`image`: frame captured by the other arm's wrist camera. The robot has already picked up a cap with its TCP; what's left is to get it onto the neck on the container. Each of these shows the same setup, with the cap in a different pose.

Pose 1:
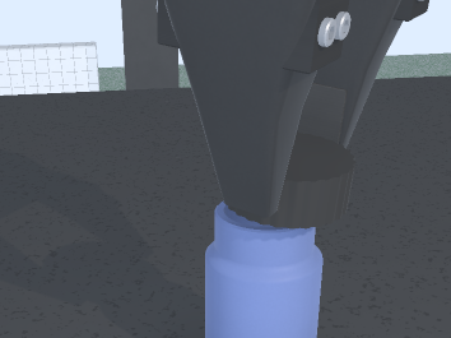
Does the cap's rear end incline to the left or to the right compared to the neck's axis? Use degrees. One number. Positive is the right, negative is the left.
3.6
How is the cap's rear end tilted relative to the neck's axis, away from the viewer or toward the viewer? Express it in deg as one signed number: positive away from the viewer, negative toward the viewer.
-4.2

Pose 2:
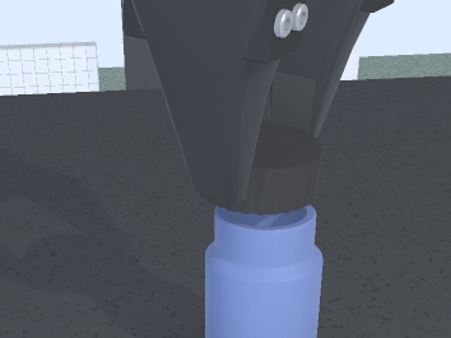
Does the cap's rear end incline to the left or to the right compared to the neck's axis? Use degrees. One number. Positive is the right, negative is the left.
3.5
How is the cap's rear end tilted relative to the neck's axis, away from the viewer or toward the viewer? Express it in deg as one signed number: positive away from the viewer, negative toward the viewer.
-5.0

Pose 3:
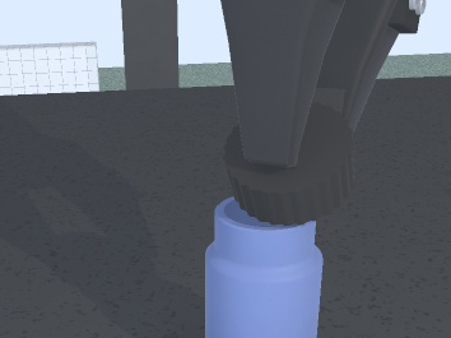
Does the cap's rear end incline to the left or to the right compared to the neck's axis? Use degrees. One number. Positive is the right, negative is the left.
-9.3
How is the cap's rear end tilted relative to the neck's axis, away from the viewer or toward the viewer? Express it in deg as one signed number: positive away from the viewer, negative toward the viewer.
-27.7

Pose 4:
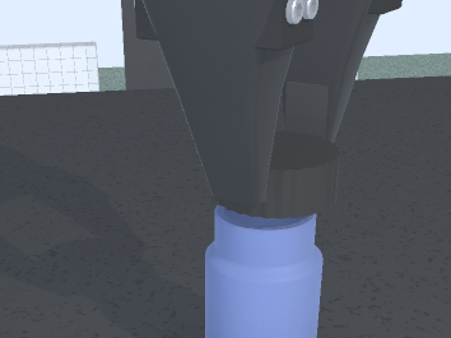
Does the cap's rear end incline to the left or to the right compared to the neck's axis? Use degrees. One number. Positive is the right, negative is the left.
0.0
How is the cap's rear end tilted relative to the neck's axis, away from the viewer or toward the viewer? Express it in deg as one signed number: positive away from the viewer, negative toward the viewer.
0.0

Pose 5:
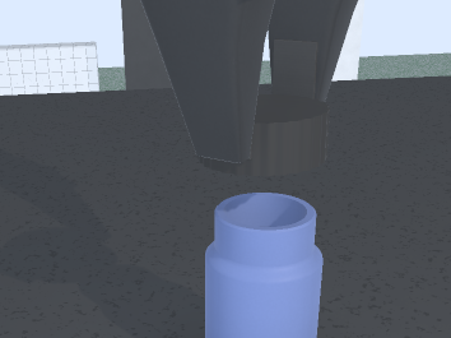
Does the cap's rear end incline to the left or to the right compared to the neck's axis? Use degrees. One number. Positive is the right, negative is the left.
-1.2
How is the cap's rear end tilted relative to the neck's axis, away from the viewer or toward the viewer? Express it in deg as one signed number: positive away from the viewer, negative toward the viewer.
1.8

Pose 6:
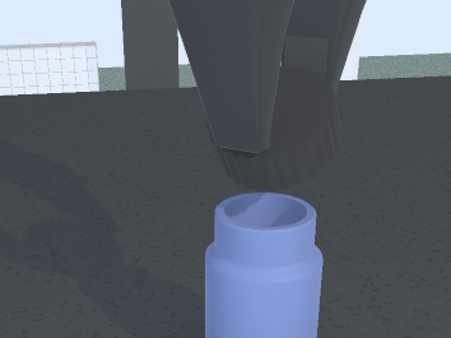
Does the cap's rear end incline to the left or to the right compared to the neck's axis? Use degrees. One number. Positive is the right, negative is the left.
-13.1
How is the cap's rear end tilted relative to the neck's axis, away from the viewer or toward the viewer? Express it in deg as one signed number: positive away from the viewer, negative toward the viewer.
-28.9

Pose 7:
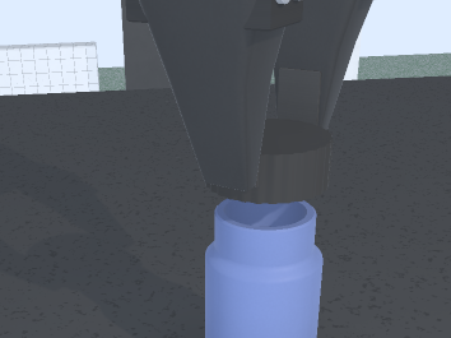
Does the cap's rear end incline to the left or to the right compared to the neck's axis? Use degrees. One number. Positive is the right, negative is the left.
0.0
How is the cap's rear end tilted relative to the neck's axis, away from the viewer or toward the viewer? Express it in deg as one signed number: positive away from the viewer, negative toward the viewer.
0.0

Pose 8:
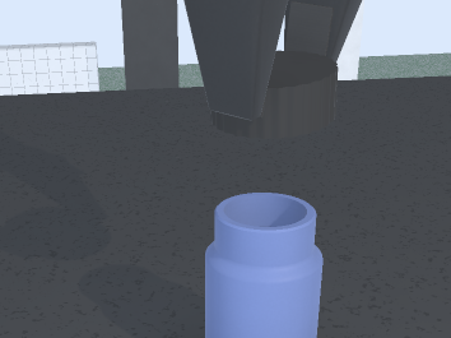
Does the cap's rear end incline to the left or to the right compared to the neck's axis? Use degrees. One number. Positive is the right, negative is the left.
-2.7
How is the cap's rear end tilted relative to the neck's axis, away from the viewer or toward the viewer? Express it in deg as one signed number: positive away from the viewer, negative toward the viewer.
-5.2
